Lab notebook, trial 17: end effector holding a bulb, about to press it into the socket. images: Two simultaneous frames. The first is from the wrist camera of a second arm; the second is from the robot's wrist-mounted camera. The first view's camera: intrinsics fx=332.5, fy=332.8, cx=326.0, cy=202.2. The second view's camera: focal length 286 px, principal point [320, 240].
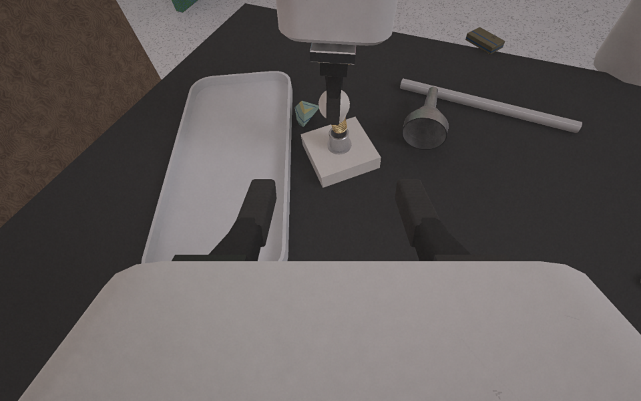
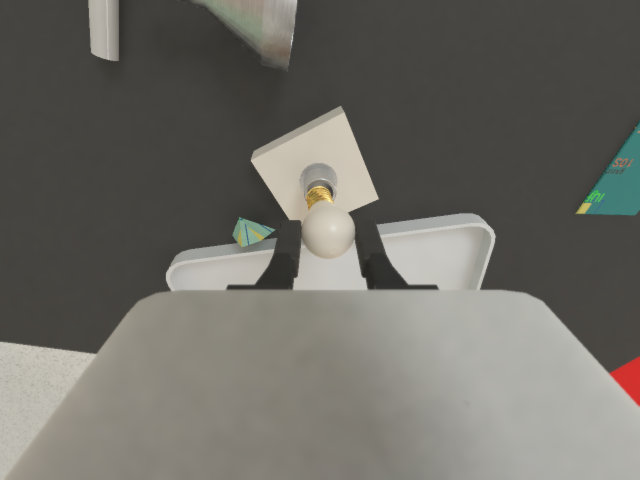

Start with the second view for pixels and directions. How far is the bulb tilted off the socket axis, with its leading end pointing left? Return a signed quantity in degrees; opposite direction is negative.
5
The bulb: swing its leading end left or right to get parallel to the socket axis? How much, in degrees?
Right, 5°
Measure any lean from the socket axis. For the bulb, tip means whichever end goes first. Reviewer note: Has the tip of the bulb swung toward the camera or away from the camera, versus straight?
The tip has swung 8° toward the camera.
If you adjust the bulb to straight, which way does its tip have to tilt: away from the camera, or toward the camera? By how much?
Away from the camera, 8 degrees
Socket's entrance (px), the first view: [338, 132]
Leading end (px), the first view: [339, 127]
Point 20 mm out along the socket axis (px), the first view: [337, 113]
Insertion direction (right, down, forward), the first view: [0.07, 0.54, 0.84]
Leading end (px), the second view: [318, 196]
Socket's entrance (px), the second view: [320, 194]
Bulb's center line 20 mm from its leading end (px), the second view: [325, 223]
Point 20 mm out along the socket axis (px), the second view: [323, 215]
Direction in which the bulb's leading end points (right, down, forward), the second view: [-0.16, -0.68, 0.71]
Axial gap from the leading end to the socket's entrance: 3.9 mm
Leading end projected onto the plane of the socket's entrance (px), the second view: [317, 192]
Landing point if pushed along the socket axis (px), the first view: [340, 131]
